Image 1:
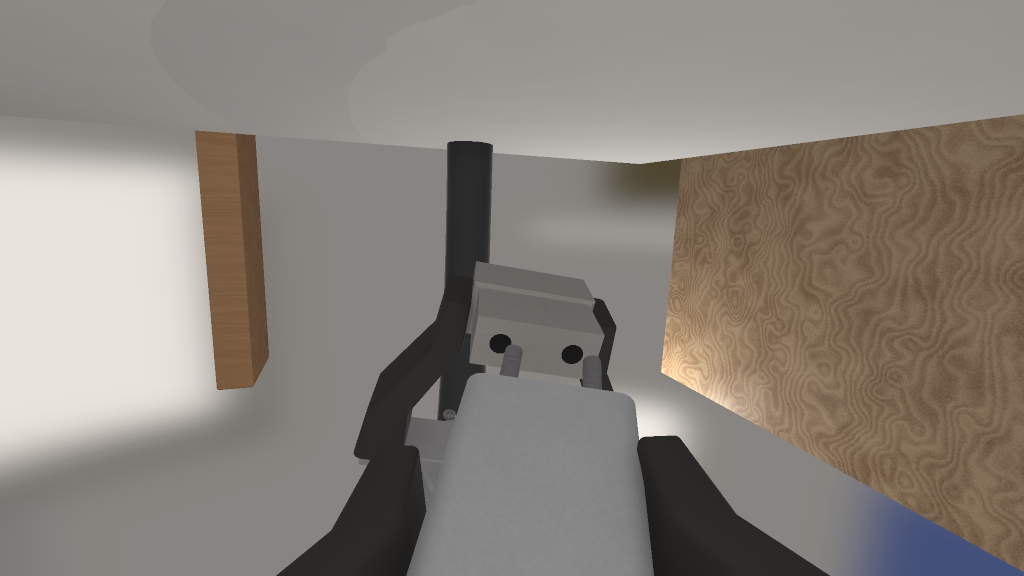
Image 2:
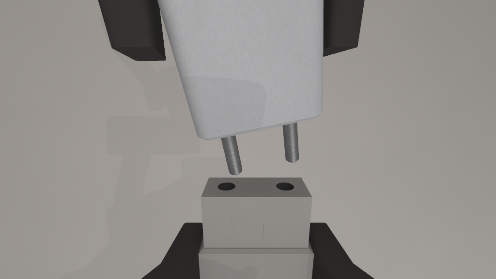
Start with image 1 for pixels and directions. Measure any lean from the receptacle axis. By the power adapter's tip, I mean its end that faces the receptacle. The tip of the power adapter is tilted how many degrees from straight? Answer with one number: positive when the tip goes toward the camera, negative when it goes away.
+8.3°
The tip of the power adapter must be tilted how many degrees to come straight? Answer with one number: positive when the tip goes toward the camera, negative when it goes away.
-8.3°
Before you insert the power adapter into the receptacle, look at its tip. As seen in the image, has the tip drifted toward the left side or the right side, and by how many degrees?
The right side, 13.5 degrees
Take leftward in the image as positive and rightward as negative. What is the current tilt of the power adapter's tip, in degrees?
-13.5°
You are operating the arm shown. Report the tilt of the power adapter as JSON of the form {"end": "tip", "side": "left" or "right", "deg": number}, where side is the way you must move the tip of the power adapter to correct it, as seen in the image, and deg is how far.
{"end": "tip", "side": "left", "deg": 13.5}
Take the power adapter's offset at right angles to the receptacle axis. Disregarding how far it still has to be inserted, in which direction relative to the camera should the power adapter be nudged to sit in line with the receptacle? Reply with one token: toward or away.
away
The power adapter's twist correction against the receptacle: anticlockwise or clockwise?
The twist correction is clockwise.
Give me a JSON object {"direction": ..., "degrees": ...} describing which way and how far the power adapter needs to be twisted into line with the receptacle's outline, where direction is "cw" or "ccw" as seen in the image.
{"direction": "cw", "degrees": 7.6}
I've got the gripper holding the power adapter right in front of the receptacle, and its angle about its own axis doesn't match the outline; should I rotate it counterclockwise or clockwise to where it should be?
Rotate it 7.6° clockwise.
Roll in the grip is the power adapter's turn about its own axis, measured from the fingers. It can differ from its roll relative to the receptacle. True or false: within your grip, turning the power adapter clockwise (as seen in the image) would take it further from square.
True
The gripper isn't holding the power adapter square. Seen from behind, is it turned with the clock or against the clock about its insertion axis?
It's turned with the clock.
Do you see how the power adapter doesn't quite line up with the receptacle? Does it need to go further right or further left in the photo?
It needs to go further left.
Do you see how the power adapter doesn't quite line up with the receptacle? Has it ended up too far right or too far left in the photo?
It's ended up too far right.
